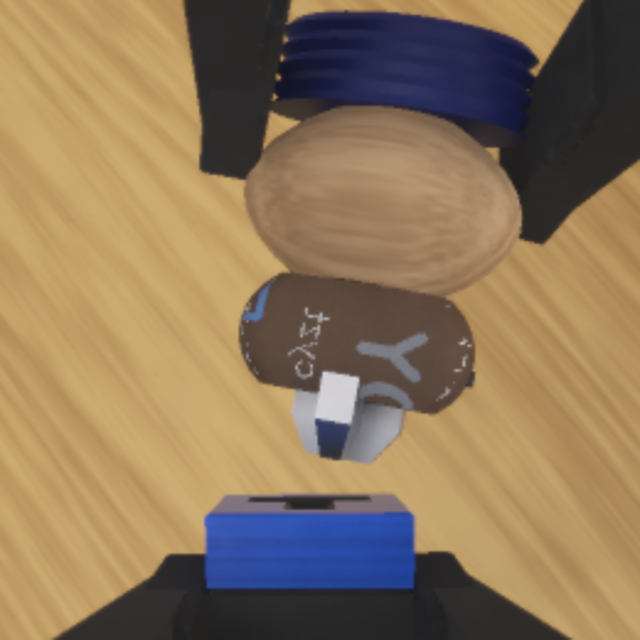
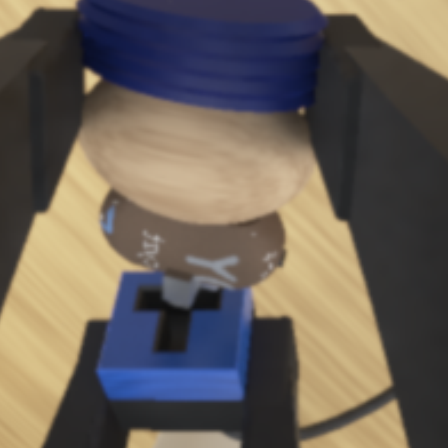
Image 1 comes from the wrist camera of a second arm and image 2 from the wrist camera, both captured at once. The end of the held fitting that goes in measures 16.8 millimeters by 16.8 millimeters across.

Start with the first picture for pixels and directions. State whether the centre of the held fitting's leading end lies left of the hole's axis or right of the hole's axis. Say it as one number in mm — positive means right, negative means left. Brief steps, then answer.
Leading end at [335, 458], hole at [309, 502]
Gap along the axis ≈ 6.4 mm
Pushed straight in, it lands at [335, 500]
Its miss has a component of 25.9 px right
Scale that way ≈ 6.72 px/mm
Offset = 25.9 / 6.72 = 3.9 mm
Answer: 3.9

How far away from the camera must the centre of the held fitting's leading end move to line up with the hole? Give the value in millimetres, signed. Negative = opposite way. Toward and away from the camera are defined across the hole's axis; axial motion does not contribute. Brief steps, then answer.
The first picture: leading end at [335, 458], hole at [309, 502]
The second picture: leading end at [189, 289], hole at [175, 317]
Let g be the gap along the axis, d the offset away from the first picture's camera, and s the offset to the right in the first picture
s ≈ 3.9 mm
In the first picture it looks 6.5 mm out along the axis: 0.99 g + 0.1 d = 6.5
In the second picture it looks 4.7 mm out along the axis: 0.66 g + 0.7 d - 0.26 s = 4.7
Solving: g = 6.3 mm, d = 2.2 mm
Answer: -2.2

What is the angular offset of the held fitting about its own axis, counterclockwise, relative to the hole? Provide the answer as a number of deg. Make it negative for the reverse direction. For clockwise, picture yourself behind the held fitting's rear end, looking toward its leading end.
-11

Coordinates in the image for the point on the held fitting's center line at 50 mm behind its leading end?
[392, 138]

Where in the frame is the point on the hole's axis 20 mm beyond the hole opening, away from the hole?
[308, 366]

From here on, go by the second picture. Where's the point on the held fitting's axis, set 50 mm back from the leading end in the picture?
[195, 88]

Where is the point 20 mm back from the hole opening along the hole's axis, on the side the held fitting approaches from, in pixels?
[156, 251]

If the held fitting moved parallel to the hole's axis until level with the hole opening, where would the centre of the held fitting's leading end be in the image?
[194, 309]
